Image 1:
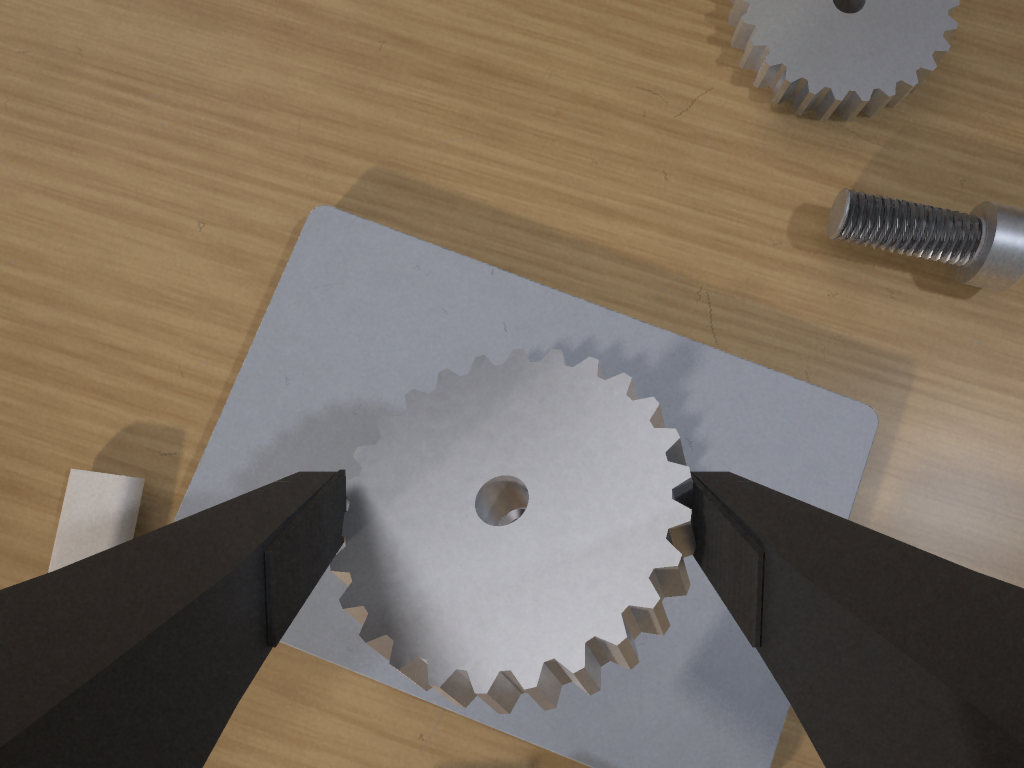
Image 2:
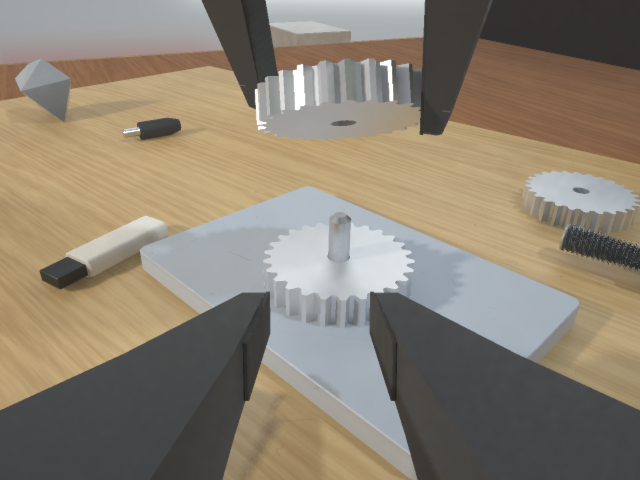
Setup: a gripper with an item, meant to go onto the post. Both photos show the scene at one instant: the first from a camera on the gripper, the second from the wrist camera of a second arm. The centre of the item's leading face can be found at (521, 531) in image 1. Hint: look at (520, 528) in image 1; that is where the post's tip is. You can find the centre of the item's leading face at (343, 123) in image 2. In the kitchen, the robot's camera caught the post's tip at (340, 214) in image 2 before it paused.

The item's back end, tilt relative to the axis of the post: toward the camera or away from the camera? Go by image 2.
away
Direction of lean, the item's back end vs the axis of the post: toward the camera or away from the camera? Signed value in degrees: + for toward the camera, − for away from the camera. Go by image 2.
-29
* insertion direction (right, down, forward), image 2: [-0.02, 0.87, 0.49]
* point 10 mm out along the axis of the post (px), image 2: (341, 186)
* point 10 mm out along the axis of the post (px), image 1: (520, 529)
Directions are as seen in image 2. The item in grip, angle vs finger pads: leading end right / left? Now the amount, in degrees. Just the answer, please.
right, 15 degrees
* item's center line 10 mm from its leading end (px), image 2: (341, 90)
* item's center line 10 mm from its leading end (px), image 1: (502, 501)
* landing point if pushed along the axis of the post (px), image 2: (339, 214)
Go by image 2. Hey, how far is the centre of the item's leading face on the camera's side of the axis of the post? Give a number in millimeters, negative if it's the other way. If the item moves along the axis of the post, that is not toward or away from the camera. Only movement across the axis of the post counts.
0.1
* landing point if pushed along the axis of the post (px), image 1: (519, 529)
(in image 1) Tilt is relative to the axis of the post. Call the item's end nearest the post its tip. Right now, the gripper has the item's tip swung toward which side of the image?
Right
